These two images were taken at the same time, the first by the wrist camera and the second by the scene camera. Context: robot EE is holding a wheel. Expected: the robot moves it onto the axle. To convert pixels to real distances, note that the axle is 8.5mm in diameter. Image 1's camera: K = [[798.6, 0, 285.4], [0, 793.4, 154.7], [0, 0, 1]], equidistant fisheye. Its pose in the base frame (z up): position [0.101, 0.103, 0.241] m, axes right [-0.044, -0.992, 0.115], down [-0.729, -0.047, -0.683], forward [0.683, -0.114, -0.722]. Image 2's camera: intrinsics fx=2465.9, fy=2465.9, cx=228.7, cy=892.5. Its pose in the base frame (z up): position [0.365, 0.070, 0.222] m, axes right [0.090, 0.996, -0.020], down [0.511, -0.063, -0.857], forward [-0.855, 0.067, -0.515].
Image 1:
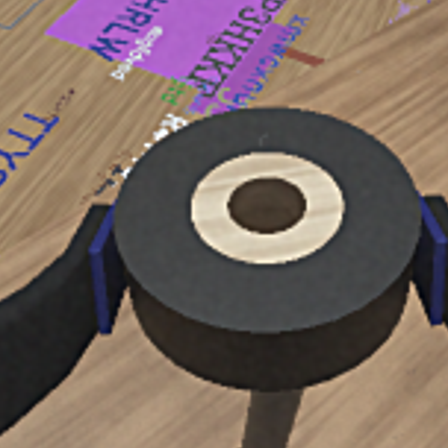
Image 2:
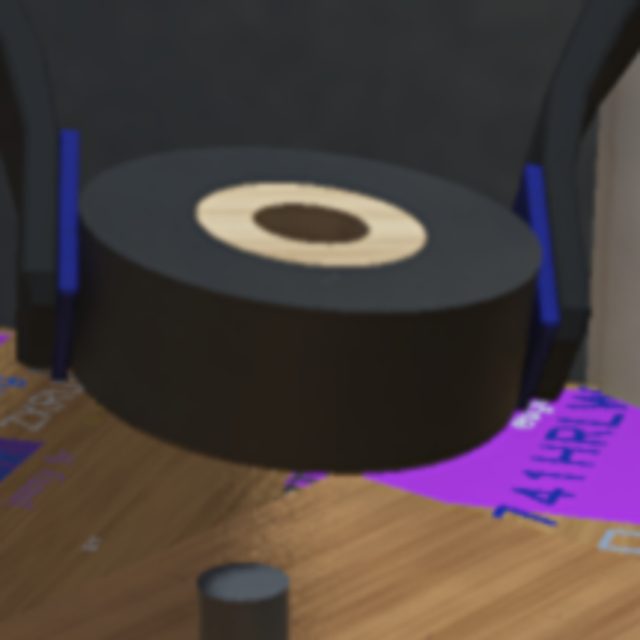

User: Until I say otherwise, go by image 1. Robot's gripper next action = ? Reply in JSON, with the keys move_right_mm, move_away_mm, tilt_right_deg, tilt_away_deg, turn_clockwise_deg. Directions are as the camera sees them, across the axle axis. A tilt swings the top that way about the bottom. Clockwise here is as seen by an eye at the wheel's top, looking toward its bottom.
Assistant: {"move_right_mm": 4.8, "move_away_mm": -2.1, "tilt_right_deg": 7, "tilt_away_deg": -2, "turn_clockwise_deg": 0}
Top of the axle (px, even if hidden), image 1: (284, 361)
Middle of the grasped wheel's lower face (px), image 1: (268, 274)
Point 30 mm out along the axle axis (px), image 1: (312, 247)
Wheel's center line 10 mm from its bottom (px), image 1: (267, 226)
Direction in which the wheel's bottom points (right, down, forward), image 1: [0.00, 0.73, 0.68]
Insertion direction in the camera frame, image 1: [-0.12, 0.68, 0.72]
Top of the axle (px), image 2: (242, 581)
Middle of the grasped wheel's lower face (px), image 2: (291, 383)
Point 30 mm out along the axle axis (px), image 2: (236, 252)
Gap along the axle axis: 19.4 mm
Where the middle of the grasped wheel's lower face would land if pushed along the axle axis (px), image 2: (293, 592)
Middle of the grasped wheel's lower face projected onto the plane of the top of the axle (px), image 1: (256, 343)
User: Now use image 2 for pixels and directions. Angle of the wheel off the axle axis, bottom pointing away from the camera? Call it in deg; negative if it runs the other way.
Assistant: +3
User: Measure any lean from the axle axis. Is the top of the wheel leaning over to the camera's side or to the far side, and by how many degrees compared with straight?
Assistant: To the camera's side, 3 degrees.
